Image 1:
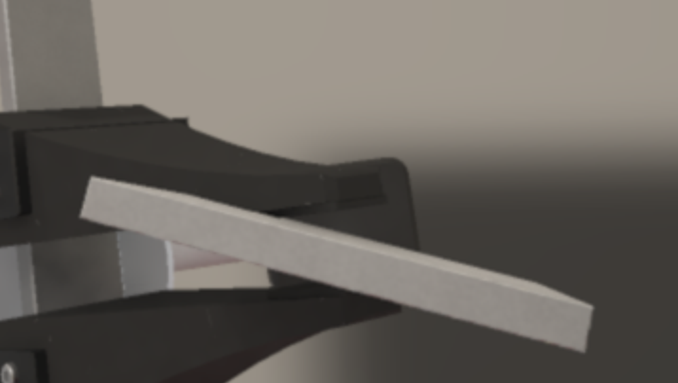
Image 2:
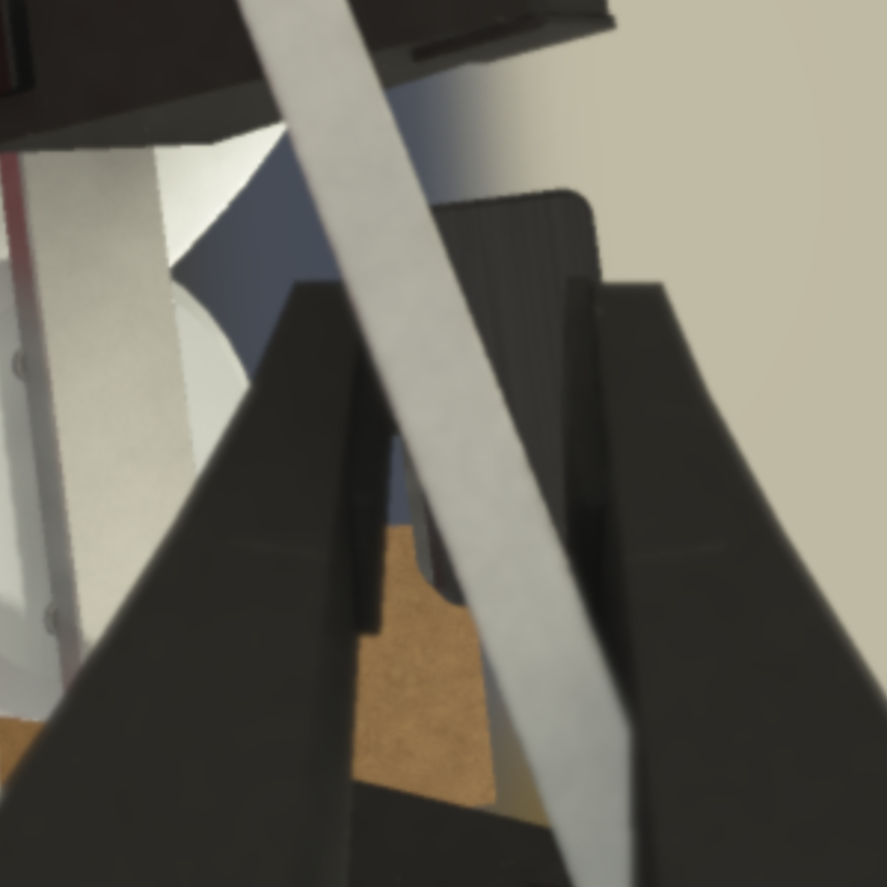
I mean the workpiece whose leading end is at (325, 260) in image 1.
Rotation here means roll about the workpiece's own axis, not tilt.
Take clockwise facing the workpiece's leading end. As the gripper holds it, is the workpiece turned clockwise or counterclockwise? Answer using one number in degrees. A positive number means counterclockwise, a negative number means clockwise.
-21.8

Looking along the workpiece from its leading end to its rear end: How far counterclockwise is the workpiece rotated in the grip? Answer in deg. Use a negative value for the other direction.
-21.8
